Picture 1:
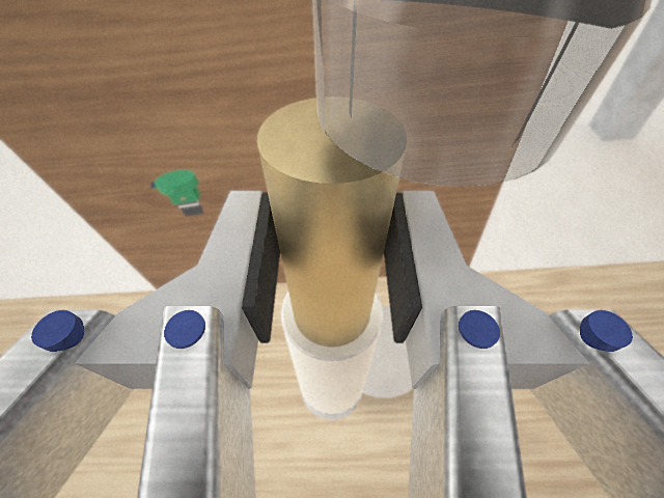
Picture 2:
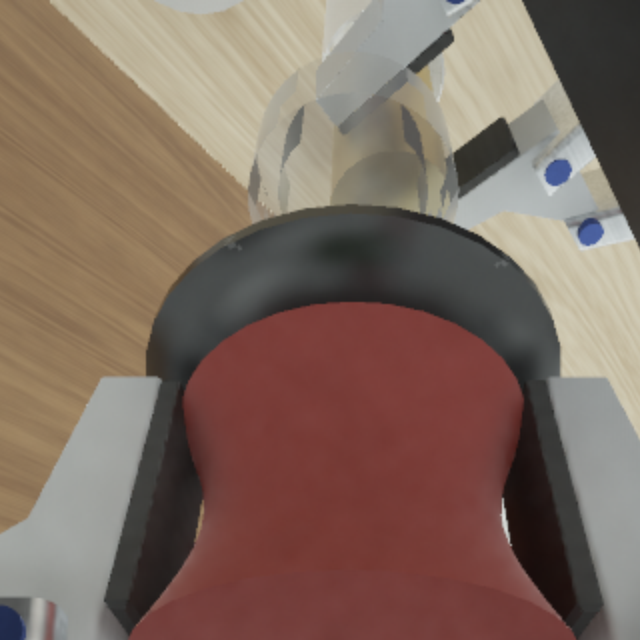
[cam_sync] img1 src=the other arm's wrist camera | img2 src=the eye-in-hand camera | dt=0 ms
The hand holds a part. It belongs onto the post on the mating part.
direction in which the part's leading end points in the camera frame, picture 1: [0.00, 0.61, 0.79]
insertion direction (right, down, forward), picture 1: [0.00, 0.61, 0.79]
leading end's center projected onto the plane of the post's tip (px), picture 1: (425, 141)
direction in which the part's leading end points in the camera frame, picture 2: [0.01, -0.80, 0.60]

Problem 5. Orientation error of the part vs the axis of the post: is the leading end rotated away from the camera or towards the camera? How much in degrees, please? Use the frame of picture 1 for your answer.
0°

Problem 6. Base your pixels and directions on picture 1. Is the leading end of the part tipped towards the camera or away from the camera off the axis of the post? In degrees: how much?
0°
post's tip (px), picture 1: (332, 134)
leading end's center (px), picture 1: (433, 110)
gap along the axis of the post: 4 mm
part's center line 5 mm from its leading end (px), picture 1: (444, 66)
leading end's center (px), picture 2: (352, 160)
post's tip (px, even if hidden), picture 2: (390, 212)
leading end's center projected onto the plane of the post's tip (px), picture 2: (353, 146)
